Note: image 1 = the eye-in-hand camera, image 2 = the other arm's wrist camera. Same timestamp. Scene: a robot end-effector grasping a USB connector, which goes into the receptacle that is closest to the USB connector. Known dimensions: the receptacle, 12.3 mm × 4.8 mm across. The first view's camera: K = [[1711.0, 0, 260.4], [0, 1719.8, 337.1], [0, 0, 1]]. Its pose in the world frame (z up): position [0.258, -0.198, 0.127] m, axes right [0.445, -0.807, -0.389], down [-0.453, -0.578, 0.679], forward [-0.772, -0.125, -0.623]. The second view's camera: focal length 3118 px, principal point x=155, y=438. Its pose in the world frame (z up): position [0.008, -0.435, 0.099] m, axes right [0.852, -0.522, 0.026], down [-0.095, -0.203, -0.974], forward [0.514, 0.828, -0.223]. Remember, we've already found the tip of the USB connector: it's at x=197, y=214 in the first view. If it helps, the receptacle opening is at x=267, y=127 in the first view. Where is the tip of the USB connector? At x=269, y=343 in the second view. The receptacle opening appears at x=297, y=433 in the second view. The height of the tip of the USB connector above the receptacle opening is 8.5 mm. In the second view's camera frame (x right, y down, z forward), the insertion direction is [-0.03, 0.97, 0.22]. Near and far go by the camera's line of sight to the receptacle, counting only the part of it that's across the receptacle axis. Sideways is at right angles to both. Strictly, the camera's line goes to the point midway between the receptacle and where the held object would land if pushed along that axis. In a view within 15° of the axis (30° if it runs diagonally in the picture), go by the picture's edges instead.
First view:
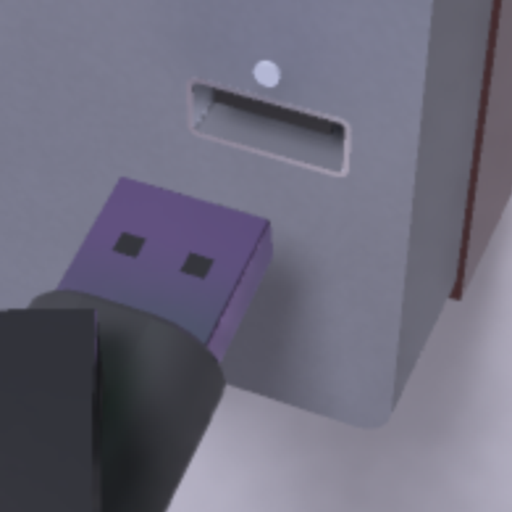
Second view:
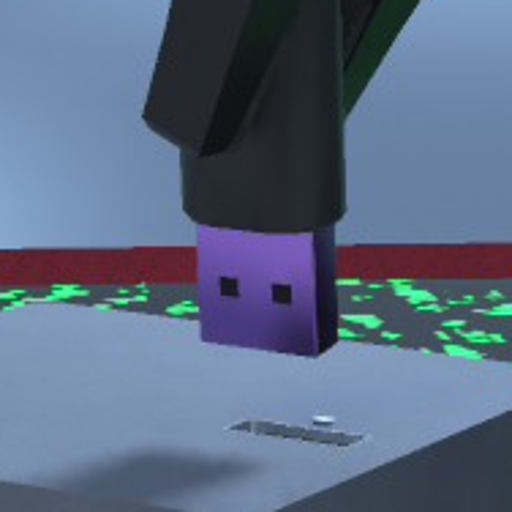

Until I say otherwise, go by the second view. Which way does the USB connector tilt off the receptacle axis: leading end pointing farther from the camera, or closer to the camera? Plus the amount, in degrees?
farther, 8 deg

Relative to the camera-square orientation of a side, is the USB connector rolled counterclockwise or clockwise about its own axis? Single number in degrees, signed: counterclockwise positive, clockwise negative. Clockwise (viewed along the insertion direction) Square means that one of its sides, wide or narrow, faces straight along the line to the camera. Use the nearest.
-29

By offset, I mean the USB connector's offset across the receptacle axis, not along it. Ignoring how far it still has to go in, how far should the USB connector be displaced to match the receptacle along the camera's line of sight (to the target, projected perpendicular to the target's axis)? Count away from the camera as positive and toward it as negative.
+1 mm

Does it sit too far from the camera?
No.

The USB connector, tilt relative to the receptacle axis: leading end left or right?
right

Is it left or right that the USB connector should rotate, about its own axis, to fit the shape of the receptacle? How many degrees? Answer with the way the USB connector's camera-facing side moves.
0 deg
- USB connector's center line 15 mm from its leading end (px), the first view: x=111, y=376
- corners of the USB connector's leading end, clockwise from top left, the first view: x=120, y=173, x=271, y=218, x=274, y=255, x=127, y=211
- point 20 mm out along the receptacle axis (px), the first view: x=153, y=305
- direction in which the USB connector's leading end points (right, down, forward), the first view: [0.38, -0.78, 0.50]
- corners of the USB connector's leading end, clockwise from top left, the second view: x=199, y=342, x=223, y=327, x=340, y=343, x=317, y=359
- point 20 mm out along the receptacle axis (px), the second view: x=305, y=215
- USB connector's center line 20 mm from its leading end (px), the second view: x=261, y=127
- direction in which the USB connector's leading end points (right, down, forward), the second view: [0.05, 0.93, 0.36]
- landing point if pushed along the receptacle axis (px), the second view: x=266, y=435
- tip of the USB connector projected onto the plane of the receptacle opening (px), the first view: x=243, y=144

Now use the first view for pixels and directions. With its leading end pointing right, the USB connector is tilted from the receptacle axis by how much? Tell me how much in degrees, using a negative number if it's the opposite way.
-4

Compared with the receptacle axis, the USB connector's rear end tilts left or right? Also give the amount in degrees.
right, 4 deg
